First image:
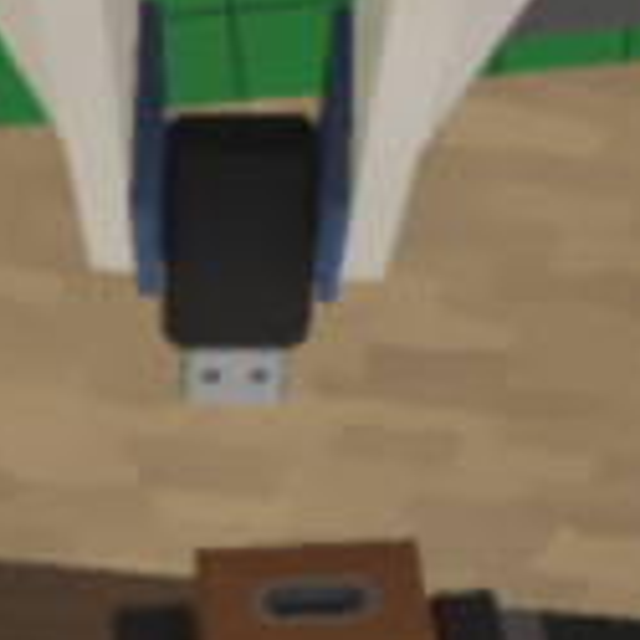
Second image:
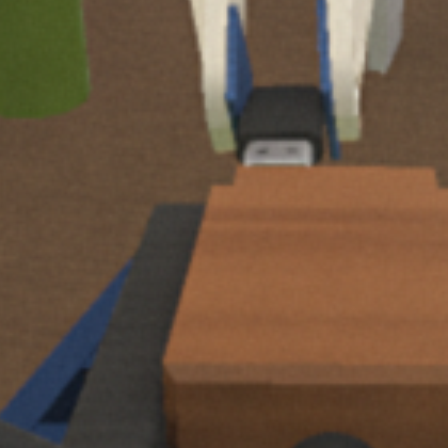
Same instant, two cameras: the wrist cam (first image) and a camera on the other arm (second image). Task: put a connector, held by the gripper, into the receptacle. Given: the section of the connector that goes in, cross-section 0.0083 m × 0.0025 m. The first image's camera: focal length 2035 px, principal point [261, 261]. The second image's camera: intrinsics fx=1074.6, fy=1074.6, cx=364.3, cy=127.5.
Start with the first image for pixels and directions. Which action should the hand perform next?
Twist the connector 2 degrees anticlockwise, as seen from its tail end. Shift the connector 8 mm to the right and 2 mm toward the viewer. Then push it straight in.

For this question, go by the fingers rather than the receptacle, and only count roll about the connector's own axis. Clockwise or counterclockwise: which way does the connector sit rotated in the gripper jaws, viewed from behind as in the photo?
Counterclockwise
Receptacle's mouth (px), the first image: [315, 600]
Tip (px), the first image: [233, 395]
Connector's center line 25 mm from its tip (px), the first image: [241, 138]
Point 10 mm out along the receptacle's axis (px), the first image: [321, 519]
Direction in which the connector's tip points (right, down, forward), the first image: [-0.03, 0.76, 0.65]
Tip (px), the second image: [276, 170]
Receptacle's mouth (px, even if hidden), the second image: [335, 226]
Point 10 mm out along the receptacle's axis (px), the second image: [335, 186]
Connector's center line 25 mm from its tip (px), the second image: [286, 102]
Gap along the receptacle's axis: 21 mm
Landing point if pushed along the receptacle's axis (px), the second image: [264, 252]
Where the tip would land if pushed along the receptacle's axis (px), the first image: [227, 576]
